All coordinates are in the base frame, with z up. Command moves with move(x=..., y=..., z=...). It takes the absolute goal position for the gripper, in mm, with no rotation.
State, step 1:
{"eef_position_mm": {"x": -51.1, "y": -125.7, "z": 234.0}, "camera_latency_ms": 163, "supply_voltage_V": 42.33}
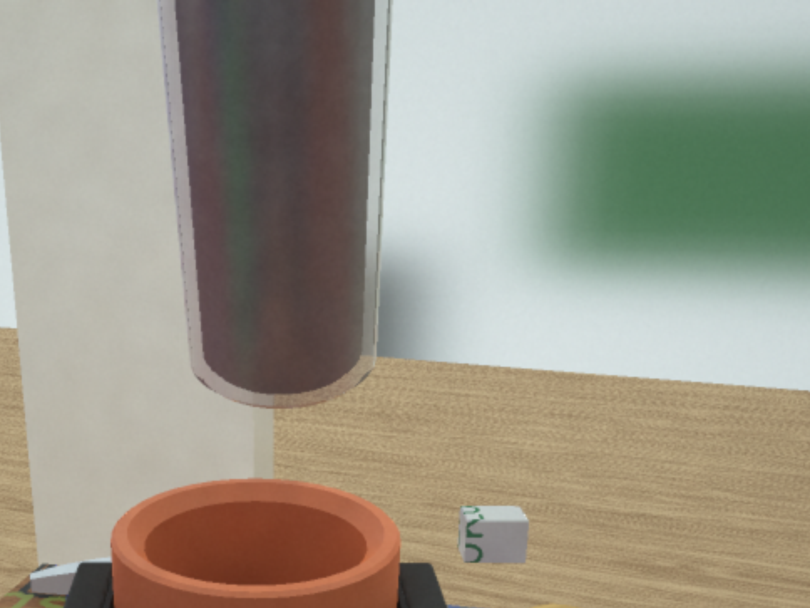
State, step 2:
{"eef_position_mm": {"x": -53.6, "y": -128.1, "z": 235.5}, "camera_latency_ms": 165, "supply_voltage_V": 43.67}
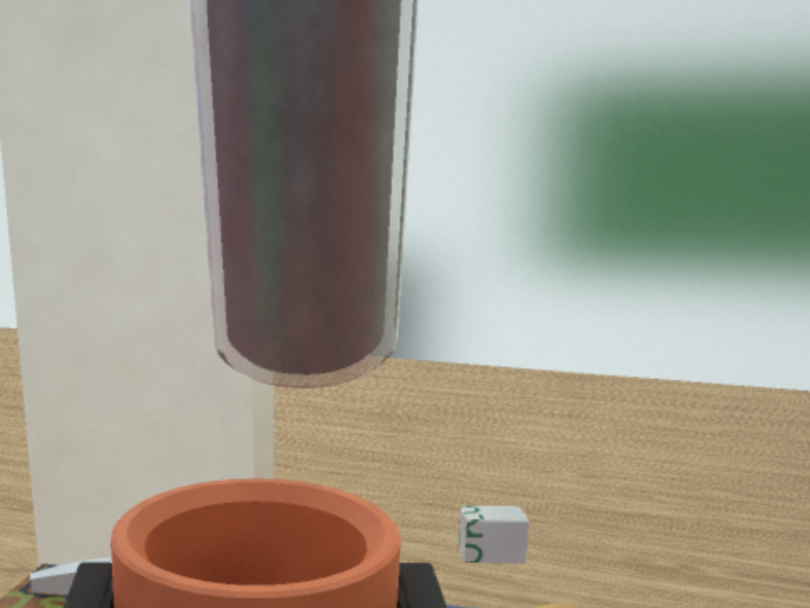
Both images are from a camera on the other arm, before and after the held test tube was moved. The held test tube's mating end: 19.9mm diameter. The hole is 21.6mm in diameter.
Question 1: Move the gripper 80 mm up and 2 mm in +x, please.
move(x=-51.6, y=-128.1, z=315.5)
